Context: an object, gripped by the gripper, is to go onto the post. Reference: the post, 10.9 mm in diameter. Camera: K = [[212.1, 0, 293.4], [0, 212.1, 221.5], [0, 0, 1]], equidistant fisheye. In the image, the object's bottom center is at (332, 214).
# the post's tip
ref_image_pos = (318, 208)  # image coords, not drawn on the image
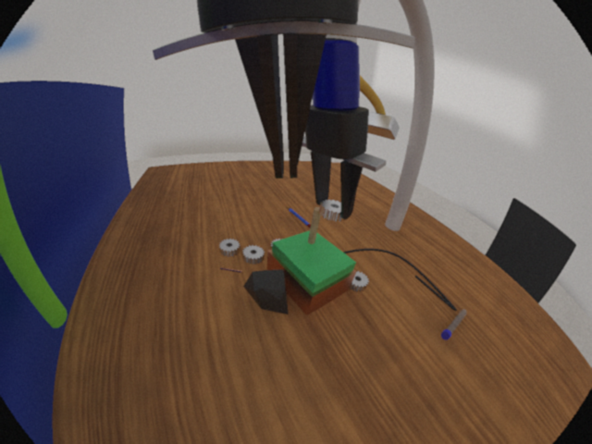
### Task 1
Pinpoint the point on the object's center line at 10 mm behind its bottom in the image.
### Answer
(334, 208)

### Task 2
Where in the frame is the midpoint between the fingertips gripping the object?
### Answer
(334, 210)

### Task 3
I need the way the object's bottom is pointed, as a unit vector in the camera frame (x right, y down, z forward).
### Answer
[-0.13, 0.86, 0.50]

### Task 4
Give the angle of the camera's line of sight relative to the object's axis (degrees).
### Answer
64

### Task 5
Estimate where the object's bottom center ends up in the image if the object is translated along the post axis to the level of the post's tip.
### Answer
(332, 216)

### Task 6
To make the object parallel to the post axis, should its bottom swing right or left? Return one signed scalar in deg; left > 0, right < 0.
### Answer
0

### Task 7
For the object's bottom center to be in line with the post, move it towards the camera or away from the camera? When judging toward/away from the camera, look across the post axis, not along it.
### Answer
Away

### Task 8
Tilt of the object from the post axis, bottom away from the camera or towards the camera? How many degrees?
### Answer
0 degrees
